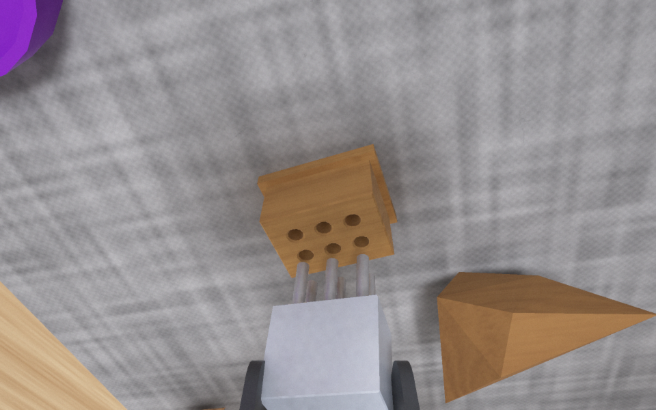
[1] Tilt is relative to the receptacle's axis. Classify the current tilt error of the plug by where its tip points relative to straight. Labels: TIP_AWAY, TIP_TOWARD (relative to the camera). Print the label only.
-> TIP_TOWARD
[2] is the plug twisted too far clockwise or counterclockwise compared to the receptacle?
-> clockwise
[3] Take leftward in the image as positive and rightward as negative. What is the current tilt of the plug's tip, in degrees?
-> -3°
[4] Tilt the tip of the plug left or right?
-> Left
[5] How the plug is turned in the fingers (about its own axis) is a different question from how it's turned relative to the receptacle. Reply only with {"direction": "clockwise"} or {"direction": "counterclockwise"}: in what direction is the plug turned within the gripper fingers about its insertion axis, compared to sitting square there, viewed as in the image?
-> {"direction": "counterclockwise"}
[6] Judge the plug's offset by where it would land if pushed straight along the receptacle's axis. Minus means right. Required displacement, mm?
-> 2.1 mm
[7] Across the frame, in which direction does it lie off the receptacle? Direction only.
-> right
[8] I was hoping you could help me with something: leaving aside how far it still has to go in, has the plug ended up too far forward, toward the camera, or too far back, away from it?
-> back
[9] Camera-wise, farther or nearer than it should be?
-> Farther
